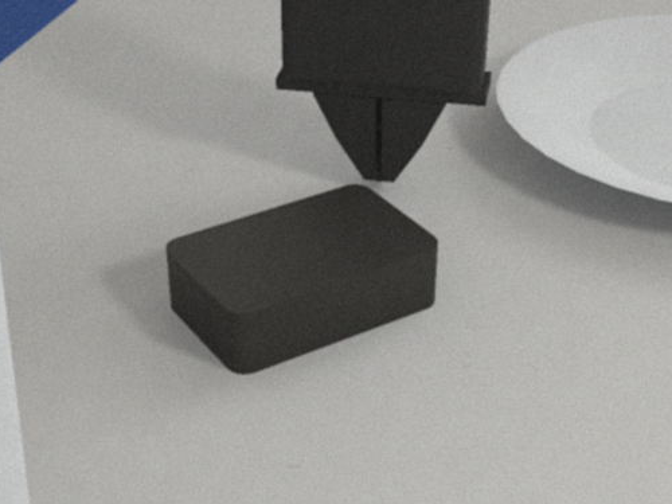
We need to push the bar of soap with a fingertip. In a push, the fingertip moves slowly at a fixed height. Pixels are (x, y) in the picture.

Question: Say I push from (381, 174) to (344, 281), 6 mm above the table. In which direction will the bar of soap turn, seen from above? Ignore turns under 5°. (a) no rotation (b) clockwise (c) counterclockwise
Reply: b

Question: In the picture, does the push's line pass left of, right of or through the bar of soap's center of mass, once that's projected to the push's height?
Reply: Right of it

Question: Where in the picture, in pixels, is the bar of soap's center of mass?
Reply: (302, 273)

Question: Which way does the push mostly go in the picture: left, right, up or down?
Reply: down
